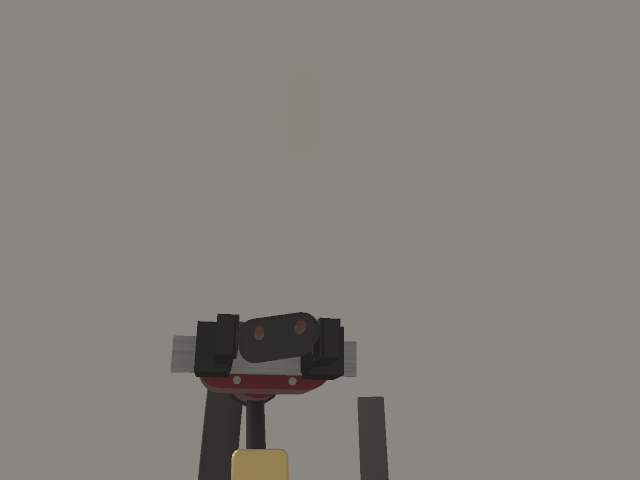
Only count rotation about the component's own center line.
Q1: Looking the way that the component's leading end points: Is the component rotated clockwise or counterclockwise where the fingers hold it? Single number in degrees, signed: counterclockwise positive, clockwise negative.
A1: -10
